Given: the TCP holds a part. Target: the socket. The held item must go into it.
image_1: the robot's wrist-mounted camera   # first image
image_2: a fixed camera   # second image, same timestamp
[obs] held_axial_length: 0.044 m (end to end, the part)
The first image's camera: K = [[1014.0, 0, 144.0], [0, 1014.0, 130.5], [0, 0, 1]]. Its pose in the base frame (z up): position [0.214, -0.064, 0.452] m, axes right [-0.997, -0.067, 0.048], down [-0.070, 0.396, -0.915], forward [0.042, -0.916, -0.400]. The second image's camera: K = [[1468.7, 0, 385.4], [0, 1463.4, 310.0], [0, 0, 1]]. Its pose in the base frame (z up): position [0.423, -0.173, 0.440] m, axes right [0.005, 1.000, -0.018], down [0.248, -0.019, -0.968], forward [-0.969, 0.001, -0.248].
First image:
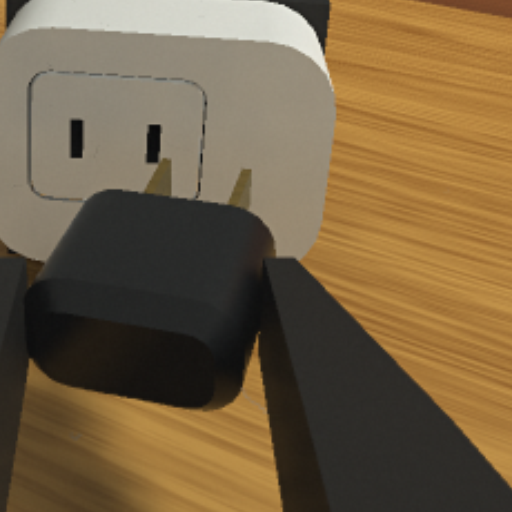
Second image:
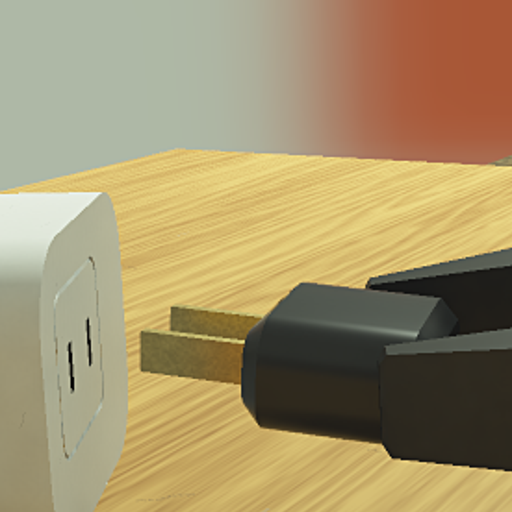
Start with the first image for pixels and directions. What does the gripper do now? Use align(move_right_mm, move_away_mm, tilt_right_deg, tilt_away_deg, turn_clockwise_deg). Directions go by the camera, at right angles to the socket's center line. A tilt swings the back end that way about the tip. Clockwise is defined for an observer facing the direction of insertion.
align(-15.4, -0.9, 12, -6, 3)
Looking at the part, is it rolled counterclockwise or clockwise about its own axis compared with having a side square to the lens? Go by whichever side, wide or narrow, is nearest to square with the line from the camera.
Counterclockwise
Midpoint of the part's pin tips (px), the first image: [206, 180]
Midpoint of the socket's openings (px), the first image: [114, 141]
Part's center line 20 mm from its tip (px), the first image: [174, 250]
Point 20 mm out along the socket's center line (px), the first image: [102, 197]
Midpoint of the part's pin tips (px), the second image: [156, 336]
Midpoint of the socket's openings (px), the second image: [80, 354]
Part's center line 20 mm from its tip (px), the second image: [284, 352]
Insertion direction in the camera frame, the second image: [-1.00, 0.02, 0.00]
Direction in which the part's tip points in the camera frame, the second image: [-0.98, -0.12, 0.18]
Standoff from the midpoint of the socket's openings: 8.2 mm
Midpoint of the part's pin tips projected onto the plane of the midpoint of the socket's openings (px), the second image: [101, 337]
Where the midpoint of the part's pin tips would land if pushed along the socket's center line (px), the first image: [207, 158]
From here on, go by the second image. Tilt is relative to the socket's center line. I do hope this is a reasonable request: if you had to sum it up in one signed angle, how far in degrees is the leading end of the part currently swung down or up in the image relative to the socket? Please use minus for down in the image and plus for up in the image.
+8°
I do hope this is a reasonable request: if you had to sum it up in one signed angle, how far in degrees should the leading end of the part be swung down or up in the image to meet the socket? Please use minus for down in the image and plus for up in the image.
-8°
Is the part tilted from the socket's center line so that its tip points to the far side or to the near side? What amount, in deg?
11° to the far side
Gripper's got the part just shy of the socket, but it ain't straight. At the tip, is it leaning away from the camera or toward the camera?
Away
